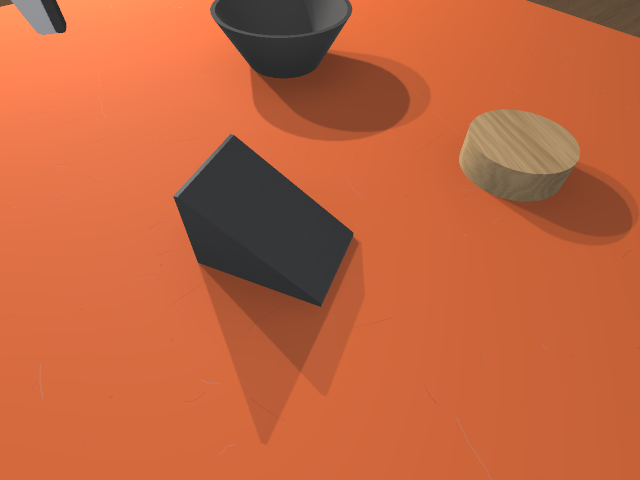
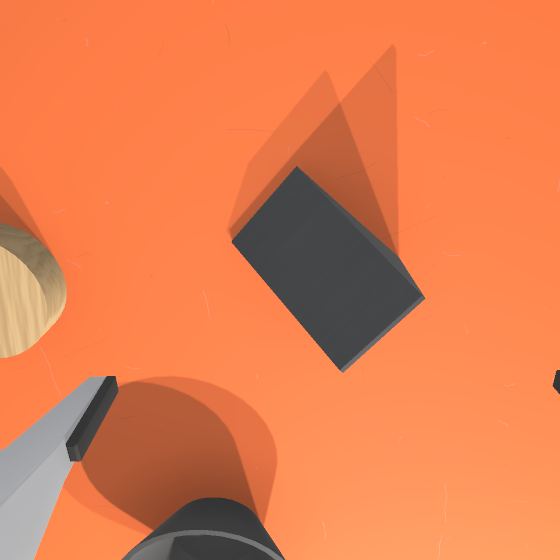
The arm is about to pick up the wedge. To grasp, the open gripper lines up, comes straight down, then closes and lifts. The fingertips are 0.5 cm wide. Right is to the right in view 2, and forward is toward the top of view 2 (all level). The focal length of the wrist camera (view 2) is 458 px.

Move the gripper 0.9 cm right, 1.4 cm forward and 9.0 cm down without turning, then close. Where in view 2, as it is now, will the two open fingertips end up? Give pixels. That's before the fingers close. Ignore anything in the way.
(210, 219) and (464, 214)

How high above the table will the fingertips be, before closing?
2.7 cm

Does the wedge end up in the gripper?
No

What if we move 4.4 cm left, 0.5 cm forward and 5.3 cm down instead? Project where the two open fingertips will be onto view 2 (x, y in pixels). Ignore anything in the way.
(38, 275) and (338, 270)

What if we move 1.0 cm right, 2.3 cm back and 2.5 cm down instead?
(188, 396) and (524, 392)

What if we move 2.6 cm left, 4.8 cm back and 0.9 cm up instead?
(31, 556) and (425, 554)
